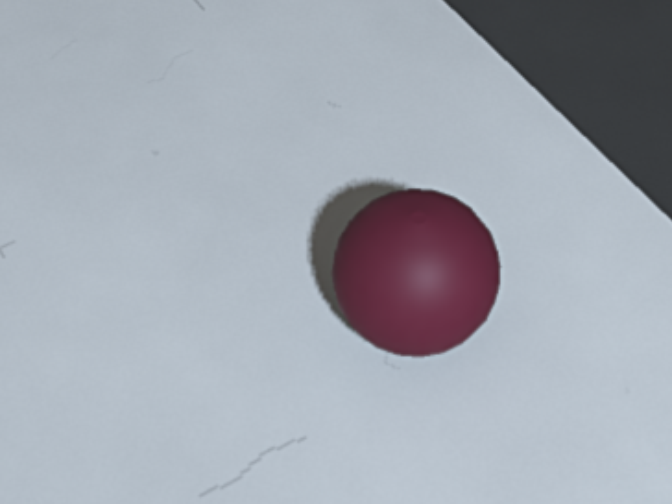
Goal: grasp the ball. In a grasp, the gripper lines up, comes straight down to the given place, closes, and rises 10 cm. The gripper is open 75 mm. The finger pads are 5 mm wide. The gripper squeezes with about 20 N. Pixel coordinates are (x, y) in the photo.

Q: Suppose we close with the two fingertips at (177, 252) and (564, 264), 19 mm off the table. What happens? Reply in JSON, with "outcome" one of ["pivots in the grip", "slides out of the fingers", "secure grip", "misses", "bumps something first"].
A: {"outcome": "secure grip"}
